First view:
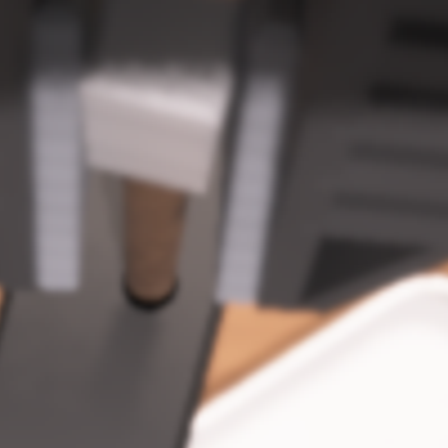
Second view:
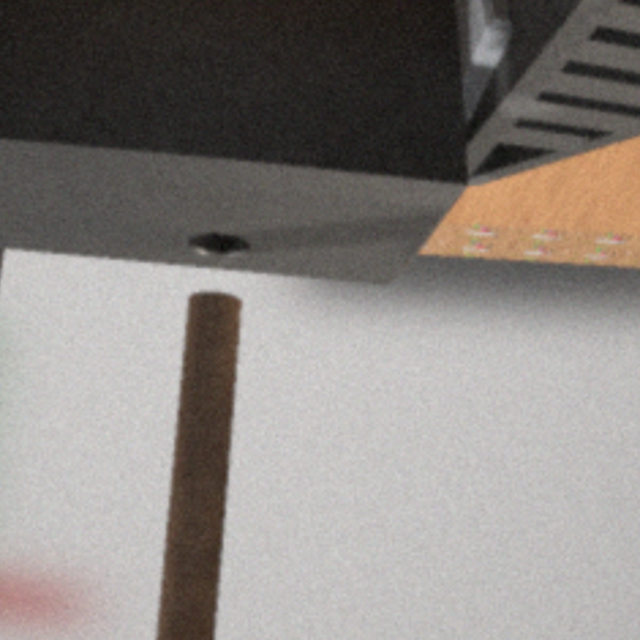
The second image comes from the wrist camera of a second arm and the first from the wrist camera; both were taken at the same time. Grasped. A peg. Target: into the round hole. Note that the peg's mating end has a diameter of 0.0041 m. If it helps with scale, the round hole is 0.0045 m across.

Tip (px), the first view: [150, 273]
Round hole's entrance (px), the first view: [149, 283]
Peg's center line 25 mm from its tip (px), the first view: [155, 202]
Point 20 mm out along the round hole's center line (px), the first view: [154, 232]
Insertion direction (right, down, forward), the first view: [-0.01, 0.07, 1.00]
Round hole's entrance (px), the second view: [219, 245]
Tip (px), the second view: [215, 300]
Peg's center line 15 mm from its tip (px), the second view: [198, 497]
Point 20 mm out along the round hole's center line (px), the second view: [198, 504]
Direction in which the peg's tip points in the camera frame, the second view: [0.09, -0.93, 0.37]
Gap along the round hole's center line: 4.5 mm
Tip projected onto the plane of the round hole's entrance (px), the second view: [219, 245]
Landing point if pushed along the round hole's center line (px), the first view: [149, 283]
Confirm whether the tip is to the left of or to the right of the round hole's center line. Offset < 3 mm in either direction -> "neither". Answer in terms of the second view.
neither
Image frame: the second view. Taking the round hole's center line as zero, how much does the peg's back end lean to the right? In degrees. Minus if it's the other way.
0
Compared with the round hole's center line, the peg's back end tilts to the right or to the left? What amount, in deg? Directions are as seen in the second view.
0 degrees
